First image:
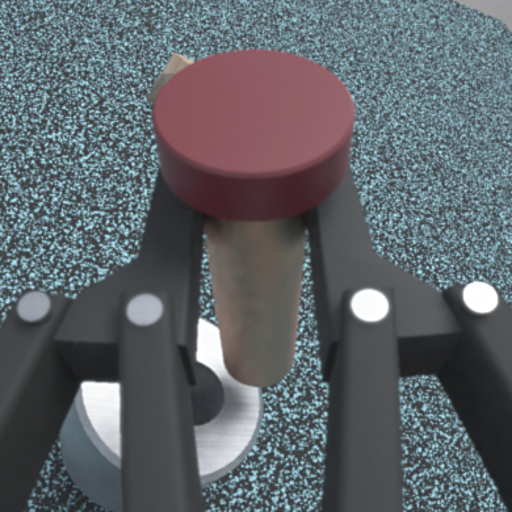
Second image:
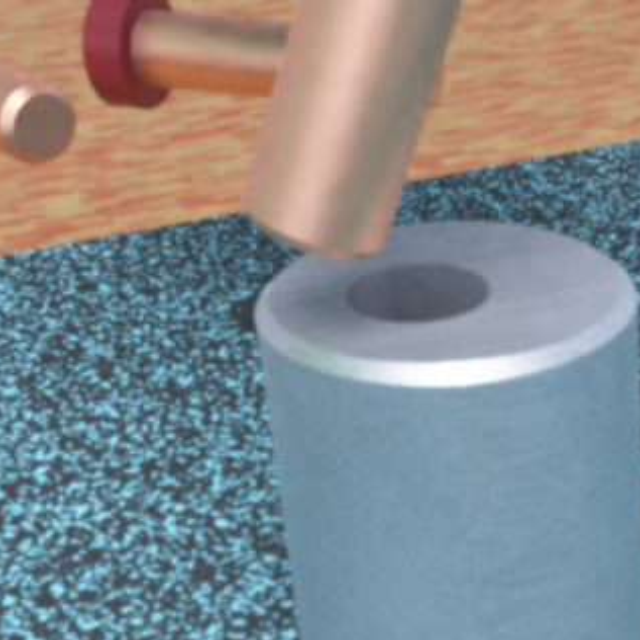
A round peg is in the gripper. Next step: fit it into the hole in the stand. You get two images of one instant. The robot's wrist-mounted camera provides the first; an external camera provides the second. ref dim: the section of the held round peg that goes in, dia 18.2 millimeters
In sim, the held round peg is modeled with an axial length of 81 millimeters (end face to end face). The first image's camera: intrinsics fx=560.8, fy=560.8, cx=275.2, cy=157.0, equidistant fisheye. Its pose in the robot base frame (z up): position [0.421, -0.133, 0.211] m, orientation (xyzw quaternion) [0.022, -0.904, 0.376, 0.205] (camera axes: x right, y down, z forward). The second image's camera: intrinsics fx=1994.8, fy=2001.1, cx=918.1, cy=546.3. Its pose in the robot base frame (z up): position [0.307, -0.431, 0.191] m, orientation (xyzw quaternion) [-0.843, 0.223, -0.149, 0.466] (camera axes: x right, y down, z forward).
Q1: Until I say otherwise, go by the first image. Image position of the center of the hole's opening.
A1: (189, 391)

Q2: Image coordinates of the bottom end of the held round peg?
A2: (258, 358)

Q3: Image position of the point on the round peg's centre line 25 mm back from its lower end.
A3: (257, 308)

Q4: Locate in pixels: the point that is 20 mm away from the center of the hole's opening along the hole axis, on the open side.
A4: (212, 362)

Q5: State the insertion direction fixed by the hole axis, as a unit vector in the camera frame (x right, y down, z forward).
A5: [-0.39, 0.67, 0.63]

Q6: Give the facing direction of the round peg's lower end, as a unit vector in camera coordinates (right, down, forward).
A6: [-0.01, 0.72, 0.69]

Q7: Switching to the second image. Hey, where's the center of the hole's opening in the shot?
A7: (418, 292)

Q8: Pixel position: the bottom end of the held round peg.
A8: (310, 235)

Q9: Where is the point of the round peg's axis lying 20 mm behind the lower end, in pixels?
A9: (355, 87)

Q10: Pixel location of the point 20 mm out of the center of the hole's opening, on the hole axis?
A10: (405, 151)

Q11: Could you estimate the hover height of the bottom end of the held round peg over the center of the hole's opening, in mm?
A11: 13

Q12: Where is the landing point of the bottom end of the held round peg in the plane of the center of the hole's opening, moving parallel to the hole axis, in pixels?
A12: (321, 328)

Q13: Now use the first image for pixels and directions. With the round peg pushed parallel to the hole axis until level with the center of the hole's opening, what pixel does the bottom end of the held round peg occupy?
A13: (241, 376)

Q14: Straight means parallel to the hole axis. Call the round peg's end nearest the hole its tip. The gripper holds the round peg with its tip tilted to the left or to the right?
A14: The tip is tilted to the right.

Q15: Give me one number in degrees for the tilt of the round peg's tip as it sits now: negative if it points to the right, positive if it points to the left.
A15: -22.0°

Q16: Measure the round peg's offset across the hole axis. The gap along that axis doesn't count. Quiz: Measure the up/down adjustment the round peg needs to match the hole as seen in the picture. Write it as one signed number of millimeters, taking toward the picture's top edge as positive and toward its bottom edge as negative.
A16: -7 mm

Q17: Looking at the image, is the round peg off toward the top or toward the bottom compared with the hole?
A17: It's off toward the top of the image.

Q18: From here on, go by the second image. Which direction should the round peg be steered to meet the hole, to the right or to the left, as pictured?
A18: It should be steered to the right.

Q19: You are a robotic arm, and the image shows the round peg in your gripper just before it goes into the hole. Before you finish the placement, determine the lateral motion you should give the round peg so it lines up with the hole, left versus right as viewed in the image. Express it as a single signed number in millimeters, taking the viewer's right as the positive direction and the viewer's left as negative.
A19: +13 mm
